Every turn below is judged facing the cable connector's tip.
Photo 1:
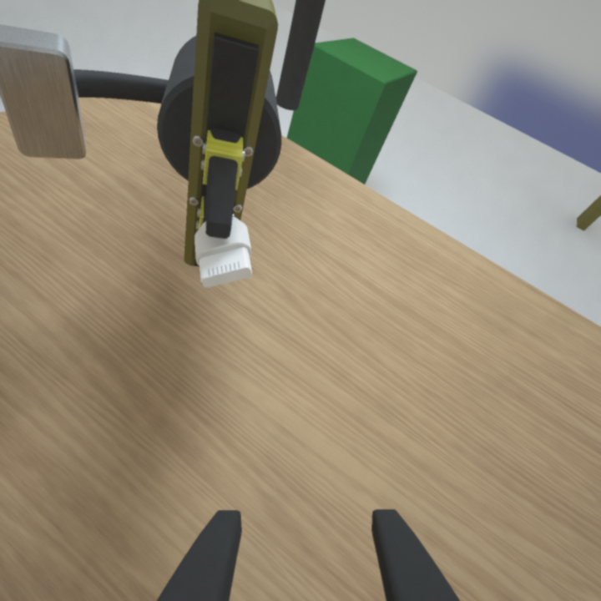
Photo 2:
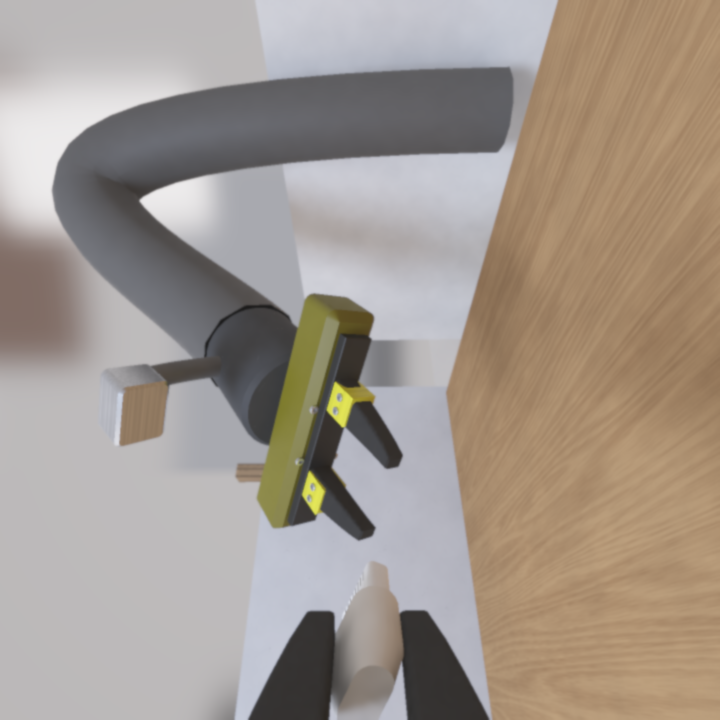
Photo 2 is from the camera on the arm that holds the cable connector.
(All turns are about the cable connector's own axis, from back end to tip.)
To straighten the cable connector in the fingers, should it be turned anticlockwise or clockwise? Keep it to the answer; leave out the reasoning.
Clockwise
